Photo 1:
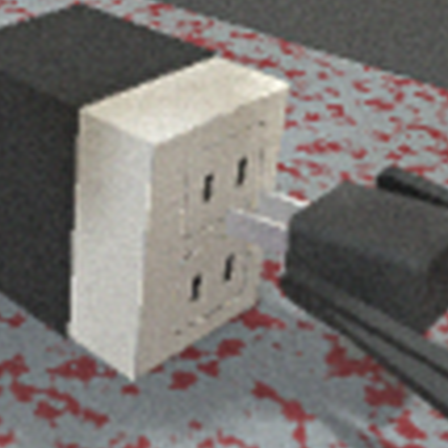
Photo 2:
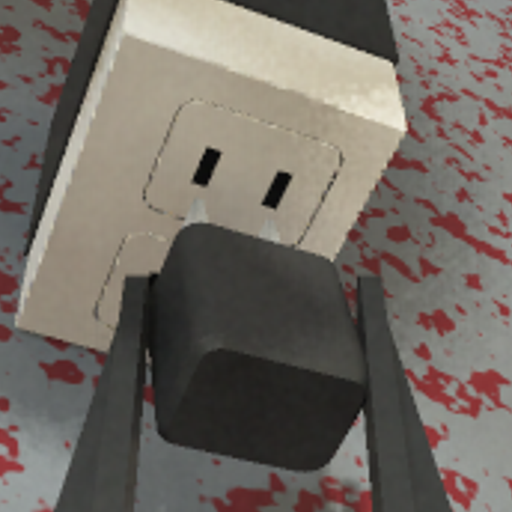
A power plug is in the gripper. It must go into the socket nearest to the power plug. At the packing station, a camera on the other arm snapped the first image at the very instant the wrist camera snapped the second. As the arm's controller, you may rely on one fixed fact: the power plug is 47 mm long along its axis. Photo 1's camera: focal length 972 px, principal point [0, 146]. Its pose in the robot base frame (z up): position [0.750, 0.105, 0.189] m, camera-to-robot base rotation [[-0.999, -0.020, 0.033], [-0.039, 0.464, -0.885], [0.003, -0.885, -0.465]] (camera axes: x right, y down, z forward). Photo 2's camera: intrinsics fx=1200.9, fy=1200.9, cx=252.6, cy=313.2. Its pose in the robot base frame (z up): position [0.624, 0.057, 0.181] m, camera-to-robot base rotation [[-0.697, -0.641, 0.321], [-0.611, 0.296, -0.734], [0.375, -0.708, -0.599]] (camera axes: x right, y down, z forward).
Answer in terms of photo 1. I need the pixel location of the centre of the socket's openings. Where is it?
[224, 180]
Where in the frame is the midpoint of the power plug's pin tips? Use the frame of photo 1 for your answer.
[242, 210]
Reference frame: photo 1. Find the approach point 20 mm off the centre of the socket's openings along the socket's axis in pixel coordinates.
[297, 214]
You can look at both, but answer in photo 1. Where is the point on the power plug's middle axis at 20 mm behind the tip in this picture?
[321, 236]
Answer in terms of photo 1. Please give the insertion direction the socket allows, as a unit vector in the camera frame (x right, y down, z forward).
[-0.65, -0.36, 0.68]
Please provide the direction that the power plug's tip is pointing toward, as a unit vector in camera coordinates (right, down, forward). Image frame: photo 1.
[-0.70, -0.24, 0.67]
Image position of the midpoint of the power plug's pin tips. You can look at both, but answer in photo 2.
[227, 223]
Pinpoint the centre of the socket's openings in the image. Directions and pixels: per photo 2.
[242, 178]
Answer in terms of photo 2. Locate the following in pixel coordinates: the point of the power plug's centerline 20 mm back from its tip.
[241, 294]
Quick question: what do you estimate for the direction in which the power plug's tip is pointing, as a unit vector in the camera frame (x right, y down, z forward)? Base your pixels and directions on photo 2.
[-0.13, -0.60, 0.79]
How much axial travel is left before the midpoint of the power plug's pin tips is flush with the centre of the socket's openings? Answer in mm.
6.4 mm
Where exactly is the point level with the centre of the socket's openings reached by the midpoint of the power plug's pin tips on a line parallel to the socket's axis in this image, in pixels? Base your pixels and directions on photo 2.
[227, 201]
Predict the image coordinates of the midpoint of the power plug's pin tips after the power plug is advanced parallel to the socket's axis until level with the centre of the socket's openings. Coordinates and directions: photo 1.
[220, 199]
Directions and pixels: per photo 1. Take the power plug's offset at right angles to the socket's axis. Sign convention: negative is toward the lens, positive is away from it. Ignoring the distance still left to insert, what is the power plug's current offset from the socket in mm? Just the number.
2.4
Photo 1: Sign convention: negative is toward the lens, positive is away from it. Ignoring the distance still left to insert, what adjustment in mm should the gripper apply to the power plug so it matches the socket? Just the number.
-2.4
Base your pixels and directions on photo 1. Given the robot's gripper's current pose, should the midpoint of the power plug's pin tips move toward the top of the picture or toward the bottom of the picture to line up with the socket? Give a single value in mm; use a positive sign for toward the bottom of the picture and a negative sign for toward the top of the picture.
-4.6
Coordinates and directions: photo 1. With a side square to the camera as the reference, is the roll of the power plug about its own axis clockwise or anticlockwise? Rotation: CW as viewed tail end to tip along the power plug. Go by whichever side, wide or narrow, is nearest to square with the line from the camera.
anticlockwise
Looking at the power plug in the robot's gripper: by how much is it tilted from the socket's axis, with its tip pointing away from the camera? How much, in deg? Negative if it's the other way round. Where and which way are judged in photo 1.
0
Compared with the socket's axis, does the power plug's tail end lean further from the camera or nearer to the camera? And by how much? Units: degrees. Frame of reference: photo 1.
0 deg
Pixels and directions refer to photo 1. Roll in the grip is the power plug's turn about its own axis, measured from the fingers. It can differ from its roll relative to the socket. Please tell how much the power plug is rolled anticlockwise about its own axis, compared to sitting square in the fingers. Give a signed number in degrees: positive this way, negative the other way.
-23
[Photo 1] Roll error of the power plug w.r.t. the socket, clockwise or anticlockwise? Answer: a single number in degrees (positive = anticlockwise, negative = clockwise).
-1
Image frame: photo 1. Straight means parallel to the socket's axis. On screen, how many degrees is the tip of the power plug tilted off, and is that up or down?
7°, down
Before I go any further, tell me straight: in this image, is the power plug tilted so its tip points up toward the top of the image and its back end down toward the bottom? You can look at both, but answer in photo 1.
No
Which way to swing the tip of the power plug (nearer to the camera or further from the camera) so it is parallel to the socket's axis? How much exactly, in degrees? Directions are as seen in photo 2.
4 deg nearer
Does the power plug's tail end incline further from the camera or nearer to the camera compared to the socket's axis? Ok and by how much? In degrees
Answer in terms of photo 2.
4 deg nearer
